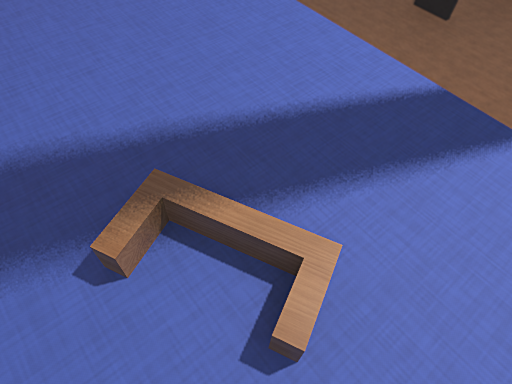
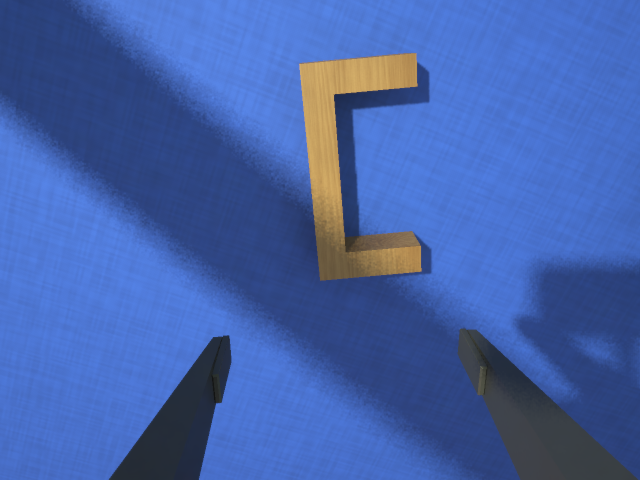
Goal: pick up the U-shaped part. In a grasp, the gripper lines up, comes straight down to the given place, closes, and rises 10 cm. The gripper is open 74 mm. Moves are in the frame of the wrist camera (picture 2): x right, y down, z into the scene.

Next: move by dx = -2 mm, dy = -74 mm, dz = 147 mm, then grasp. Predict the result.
It's held firmly, and lifts cleanly.

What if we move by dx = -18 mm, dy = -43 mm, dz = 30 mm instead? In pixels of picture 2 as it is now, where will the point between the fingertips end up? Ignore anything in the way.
(294, 215)

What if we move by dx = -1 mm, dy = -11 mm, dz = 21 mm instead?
(340, 302)

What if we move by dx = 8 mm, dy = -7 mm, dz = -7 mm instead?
(371, 326)

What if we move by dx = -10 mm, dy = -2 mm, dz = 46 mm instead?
(315, 316)

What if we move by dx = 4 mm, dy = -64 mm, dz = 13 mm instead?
(354, 154)

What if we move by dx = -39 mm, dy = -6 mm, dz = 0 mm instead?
(225, 325)

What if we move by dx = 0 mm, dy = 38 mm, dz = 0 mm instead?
(344, 460)

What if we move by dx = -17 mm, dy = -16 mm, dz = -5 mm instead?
(291, 296)
